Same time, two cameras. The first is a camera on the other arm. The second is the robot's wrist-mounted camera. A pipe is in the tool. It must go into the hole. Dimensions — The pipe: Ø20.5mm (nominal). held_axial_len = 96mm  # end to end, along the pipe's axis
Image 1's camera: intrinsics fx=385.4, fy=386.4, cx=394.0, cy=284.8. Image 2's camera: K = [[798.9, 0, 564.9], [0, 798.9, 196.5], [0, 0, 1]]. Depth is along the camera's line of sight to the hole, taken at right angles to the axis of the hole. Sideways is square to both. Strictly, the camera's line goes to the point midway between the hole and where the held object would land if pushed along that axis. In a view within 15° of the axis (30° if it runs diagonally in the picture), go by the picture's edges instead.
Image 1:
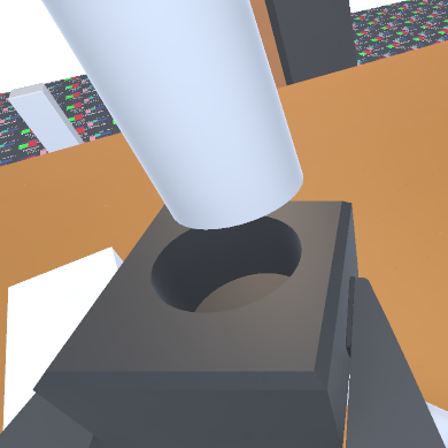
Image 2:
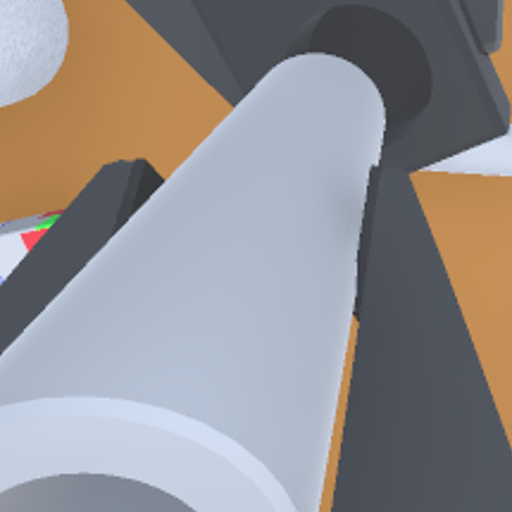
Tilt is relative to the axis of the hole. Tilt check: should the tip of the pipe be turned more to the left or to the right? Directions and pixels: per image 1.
left
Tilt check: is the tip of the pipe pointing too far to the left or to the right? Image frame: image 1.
right
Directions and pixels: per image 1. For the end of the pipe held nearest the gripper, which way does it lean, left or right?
left
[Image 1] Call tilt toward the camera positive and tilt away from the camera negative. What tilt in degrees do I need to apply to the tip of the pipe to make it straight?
-5°
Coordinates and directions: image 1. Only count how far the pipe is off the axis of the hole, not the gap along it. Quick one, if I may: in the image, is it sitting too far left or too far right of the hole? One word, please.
right
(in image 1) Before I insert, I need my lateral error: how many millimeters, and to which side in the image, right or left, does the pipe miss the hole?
5.2 mm, right
